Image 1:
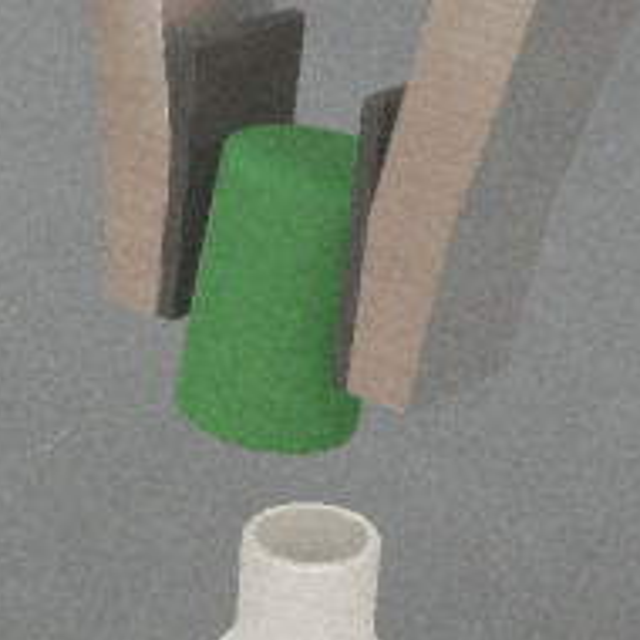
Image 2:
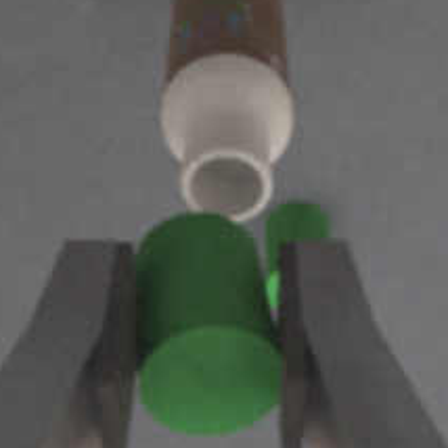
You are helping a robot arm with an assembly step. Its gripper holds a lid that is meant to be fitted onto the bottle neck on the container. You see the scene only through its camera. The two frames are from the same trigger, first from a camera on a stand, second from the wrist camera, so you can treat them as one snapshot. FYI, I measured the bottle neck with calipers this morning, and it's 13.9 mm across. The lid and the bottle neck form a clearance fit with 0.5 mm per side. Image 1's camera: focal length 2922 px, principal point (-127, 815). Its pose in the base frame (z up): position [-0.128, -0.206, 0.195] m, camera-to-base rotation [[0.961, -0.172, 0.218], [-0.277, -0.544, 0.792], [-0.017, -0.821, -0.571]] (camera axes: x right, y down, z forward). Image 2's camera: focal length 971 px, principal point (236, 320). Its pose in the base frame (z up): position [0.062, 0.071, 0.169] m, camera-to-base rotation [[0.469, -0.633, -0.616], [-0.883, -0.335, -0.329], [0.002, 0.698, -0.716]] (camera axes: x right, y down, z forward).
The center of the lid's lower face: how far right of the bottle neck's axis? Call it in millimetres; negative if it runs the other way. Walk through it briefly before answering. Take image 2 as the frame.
Leading end at (196, 264), bottle neck at (226, 187)
Gap along the axis ≈ 13.7 mm
Pushed straight on, it lands at (199, 206)
Its miss has a component of 26.8 px left
Scale that way ≈ 6.52 px/mm
Offset = 26.8 / 6.52 = 4.1 mm
So: -4.1
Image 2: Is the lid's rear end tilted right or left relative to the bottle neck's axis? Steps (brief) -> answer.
Leading end at (196, 264)
20 mm back along its center line: (208, 353)
If it were straight, that would be at (192, 364)
The difference has a component of 15.7 px right
At about 7.74 px/mm, that's 15.7 / 7.74 = 2.0 mm
Its rear end leans asin(2.0 / 20) = 6° that way, so its leading end points left
So: Right
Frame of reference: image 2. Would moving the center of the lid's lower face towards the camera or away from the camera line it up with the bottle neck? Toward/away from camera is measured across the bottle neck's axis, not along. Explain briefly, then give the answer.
Image 2: leading end at (196, 264), bottle neck at (226, 187)
Image 1: leading end at (264, 410), bottle neck at (311, 535)
Let g be the gap along the axis, d the offset away from image 2's camera, and s the offset to the right in image 2
s ≈ -4.1 mm
In image 2 it looks 11.0 mm out along the axis: 0.59 g + 0.8 d + 0.02 s = 11.0
In image 1 it looks 11.9 mm out along the axis: 0.87 g - 0.38 d - 0.31 s = 11.9
Solving: g = 13.8 mm, d = 3.7 mm
So: Towards
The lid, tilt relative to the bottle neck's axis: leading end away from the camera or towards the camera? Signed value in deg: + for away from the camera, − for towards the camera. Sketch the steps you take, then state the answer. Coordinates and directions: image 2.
Leading end at (196, 264)
20 mm back along its center line: (208, 353)
If it were straight, that would be at (192, 364)
The difference has a component of 10.5 px towards the camera
At about 5.3 px/mm, that's 10.5 / 5.3 = 2.0 mm
Its rear end leans asin(2.0 / 20) = 6° that way, so its leading end points away from the camera
So: 6
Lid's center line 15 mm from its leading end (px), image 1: (296, 270)
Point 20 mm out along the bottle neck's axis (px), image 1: (325, 354)
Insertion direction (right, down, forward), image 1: [0.02, 0.82, 0.57]
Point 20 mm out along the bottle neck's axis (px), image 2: (225, 274)
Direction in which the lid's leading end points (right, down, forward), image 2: [-0.11, -0.62, 0.78]
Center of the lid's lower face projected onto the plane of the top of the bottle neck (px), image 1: (256, 532)
